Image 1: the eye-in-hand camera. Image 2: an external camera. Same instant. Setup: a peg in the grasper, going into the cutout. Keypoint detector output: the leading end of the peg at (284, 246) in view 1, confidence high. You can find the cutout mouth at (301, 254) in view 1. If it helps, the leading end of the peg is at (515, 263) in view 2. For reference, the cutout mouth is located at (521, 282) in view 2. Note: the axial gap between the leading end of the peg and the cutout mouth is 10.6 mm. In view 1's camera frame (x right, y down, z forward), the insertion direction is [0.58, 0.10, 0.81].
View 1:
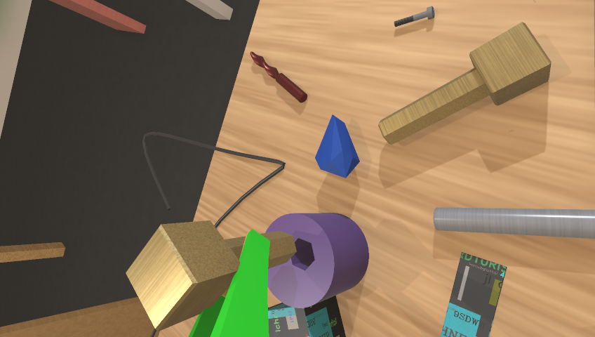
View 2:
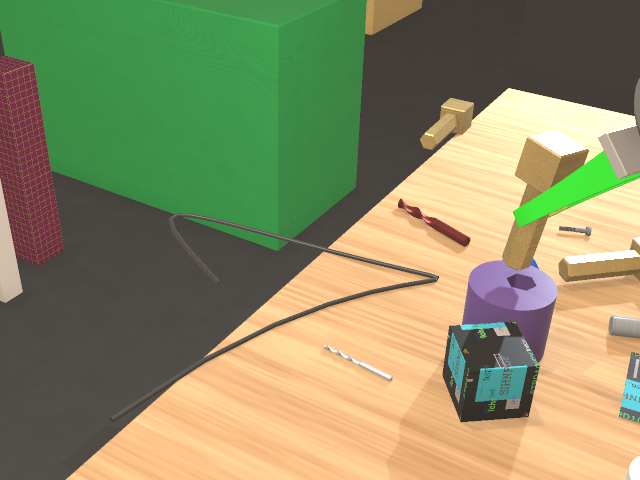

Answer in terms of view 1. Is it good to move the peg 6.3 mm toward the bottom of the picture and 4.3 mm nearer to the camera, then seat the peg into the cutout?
Not yet. Swing the peg's back end 3.1° toward the top of the picture and 7.0° further from the camera, pivoting on its tip. Then make that move, and push it straight in.
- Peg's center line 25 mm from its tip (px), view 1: (260, 252)
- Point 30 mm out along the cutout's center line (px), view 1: (269, 260)
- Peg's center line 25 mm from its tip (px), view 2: (526, 232)
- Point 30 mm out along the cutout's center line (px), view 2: (529, 243)
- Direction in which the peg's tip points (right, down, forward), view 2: [-0.15, 0.81, 0.56]
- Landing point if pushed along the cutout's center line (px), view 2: (512, 276)
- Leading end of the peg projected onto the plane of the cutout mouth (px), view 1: (294, 244)

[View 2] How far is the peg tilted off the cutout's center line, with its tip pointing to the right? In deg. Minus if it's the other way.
-7.6
